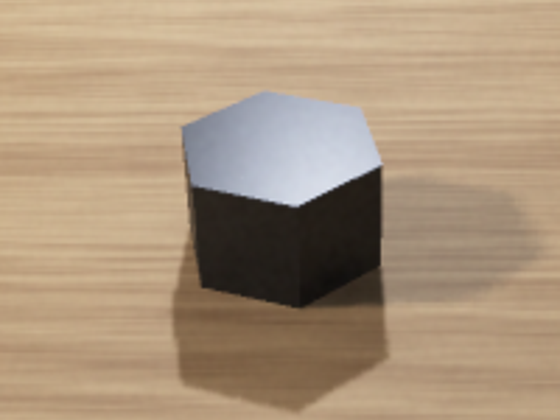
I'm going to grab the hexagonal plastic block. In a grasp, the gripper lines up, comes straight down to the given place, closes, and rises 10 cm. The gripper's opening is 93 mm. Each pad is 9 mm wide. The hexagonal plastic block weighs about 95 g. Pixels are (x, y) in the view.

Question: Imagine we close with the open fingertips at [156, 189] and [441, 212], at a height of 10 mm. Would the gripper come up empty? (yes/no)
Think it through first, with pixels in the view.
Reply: Way in: clear.
The fingers overlap it by 28 mm from their tips.
Width at the pads: 57 mm
Once gripped, the pads press on it about 25° from head-on.
Weight: about 95 g
Center of mass: [281, 196], 11 mm horizontally from the middle of where it's gripped
The pads can hold that.
Answer: no
